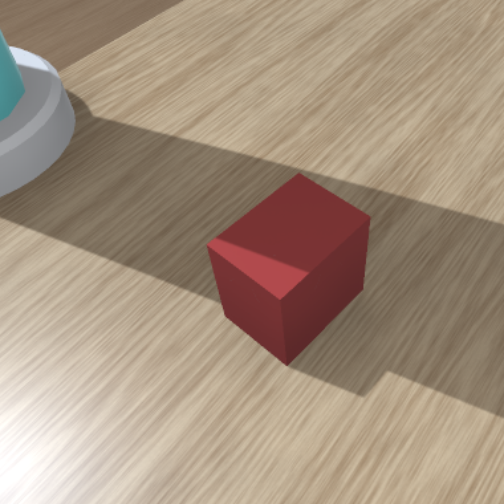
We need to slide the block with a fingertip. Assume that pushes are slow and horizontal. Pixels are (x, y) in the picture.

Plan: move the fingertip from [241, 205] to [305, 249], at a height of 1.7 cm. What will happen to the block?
It slides, and turns clockwise by about 40° (seen from above).
